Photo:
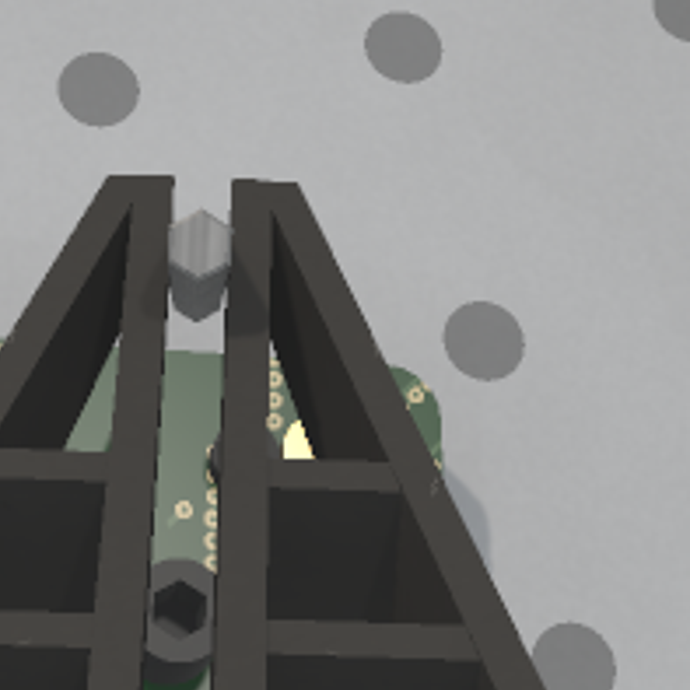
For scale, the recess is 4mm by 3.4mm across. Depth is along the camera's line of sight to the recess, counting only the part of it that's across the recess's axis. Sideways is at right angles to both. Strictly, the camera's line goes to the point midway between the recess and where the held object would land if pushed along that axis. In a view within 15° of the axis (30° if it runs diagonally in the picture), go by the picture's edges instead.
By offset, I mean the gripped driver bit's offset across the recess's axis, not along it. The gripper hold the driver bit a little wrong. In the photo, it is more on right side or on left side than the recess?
Left side

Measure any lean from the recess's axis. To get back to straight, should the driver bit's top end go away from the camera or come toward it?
Away

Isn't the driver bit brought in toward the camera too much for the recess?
No

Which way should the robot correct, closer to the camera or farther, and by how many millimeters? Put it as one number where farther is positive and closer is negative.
-15.6 mm

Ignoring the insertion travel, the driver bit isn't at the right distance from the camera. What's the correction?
Bring it closer to the camera.
